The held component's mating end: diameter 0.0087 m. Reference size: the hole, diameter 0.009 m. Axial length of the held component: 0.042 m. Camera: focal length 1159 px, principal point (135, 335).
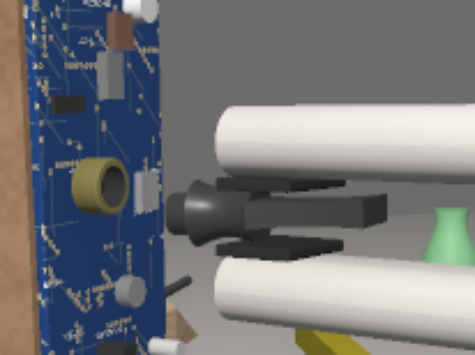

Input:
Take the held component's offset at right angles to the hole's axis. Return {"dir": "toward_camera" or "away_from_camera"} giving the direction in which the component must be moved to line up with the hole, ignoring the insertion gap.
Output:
{"dir": "away_from_camera"}

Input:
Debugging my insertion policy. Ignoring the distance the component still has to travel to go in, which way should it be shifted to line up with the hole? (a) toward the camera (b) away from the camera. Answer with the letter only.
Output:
b

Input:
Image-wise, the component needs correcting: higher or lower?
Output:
Higher

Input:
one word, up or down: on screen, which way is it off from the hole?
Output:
down

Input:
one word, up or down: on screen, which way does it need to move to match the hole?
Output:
up

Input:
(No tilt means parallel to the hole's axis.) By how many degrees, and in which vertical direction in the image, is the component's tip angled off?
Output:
3° down

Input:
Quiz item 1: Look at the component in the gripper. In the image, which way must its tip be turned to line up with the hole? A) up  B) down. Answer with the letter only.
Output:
A

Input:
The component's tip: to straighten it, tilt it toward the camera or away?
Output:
Away, by 8°.

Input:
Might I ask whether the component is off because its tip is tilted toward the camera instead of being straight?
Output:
Yes
